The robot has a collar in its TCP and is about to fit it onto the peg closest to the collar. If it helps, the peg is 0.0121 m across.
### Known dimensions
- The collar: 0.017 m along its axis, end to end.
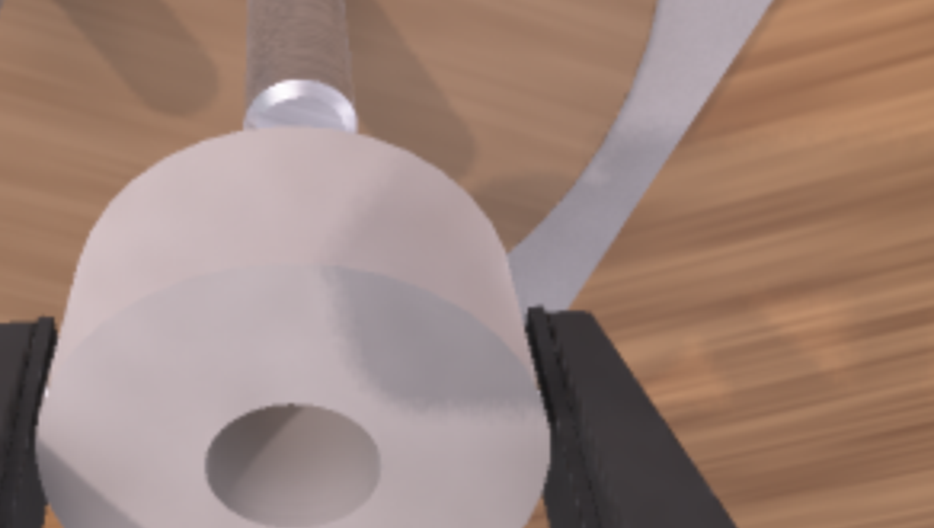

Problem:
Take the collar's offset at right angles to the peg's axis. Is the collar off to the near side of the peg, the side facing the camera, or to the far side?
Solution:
near
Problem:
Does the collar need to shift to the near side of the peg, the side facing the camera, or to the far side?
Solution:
far
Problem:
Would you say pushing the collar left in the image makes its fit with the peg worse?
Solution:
Yes
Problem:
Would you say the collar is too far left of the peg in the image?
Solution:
Yes
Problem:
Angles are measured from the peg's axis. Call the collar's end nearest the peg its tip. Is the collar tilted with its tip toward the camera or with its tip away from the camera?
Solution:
It's tilted 4.0° with its tip away from the camera.
